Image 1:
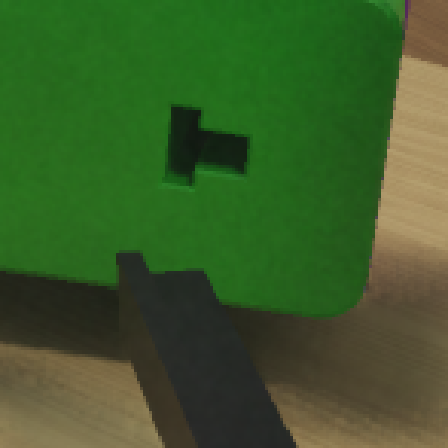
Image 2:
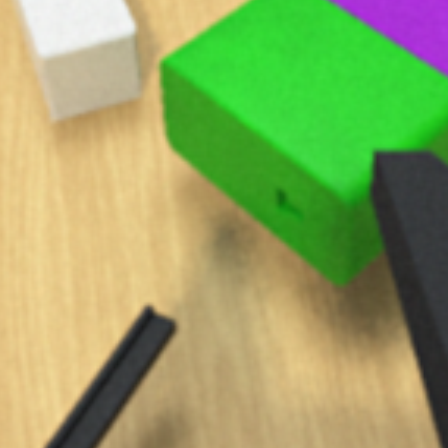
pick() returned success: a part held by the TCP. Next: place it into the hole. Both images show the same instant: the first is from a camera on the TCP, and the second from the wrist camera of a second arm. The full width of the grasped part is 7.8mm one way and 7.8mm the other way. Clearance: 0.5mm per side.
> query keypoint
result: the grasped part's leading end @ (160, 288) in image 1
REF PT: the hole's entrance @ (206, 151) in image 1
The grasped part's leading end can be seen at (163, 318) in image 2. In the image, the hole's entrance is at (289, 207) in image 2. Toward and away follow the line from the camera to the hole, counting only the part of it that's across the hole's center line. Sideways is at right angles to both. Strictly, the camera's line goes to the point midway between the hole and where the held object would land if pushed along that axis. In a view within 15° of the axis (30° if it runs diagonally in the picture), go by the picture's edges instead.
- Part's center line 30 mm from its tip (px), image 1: (221, 420)
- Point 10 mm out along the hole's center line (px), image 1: (196, 174)
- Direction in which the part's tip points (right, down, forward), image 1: [-0.29, -0.40, 0.87]
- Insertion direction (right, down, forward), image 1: [-0.02, -0.38, 0.92]
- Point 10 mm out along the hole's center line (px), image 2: (261, 230)
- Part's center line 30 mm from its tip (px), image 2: (91, 423)
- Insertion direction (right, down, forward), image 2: [0.73, -0.50, 0.47]
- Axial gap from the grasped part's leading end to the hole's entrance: 43.3 mm
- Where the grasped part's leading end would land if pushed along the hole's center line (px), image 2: (290, 212)
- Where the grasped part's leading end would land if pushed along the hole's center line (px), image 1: (209, 166)
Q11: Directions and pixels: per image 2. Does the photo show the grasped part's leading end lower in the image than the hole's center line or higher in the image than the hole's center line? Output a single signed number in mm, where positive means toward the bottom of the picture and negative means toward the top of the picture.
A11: 1.2
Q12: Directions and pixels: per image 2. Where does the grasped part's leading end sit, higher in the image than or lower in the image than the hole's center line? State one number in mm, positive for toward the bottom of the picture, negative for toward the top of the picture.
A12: 1.2
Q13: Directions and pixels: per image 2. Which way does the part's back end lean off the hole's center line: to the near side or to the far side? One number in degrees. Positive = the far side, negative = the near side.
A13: -8
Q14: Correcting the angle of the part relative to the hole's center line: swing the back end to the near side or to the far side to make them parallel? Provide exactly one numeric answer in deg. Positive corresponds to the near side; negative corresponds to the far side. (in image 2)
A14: -8
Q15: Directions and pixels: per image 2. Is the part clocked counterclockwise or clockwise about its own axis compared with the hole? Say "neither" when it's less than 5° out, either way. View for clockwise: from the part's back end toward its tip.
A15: Counterclockwise
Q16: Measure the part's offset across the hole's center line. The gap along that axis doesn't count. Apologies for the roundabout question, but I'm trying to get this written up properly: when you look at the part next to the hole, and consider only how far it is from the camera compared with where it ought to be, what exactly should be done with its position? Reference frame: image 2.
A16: Move it closer to the camera
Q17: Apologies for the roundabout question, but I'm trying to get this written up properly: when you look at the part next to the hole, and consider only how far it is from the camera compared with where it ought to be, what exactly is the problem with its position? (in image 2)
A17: It's too far from the camera
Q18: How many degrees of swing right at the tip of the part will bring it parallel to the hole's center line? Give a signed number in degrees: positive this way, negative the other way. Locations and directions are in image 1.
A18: 16
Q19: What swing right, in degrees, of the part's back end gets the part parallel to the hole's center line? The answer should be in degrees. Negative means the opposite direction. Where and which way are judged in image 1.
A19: -16
